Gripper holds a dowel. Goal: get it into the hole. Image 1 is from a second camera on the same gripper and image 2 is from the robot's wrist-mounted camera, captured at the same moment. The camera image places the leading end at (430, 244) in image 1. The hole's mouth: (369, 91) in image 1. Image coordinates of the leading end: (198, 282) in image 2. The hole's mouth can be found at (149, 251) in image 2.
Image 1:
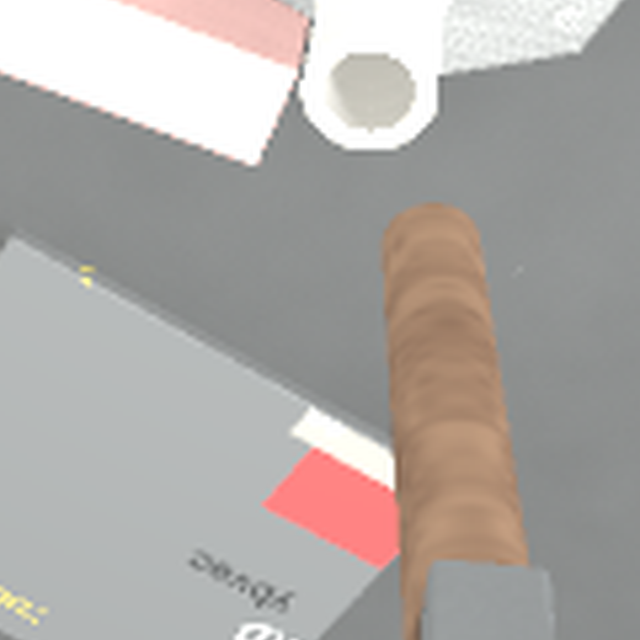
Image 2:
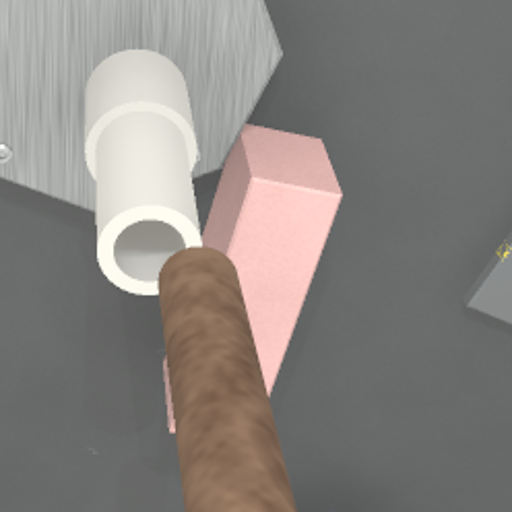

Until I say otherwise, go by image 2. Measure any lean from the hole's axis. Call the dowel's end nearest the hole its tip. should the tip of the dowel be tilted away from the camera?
no
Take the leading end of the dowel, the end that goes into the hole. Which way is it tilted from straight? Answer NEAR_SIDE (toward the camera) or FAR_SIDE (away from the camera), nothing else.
FAR_SIDE
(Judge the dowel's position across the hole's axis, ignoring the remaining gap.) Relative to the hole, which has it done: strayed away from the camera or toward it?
toward
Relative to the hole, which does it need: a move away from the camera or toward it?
away
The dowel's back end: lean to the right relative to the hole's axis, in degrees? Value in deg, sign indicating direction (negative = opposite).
1
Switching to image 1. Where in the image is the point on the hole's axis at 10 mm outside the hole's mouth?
(365, 129)
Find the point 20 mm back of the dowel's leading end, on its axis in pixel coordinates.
(442, 352)
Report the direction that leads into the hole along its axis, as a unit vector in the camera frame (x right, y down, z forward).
[-0.03, -0.43, 0.90]
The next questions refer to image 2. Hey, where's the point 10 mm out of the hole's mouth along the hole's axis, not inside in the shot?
(152, 284)
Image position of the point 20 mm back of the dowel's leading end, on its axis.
(211, 355)
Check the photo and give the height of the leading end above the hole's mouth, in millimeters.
24.2
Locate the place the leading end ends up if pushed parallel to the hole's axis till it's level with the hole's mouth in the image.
(186, 200)
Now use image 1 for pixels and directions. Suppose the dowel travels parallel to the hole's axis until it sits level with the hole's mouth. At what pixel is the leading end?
(434, 141)
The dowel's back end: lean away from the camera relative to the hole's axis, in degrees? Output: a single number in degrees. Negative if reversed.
1
